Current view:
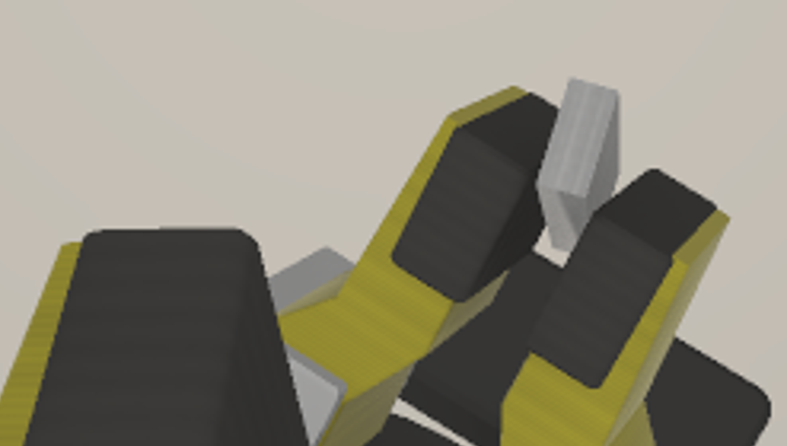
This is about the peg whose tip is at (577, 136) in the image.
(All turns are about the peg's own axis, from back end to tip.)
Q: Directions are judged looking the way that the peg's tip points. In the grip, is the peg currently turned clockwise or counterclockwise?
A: Clockwise
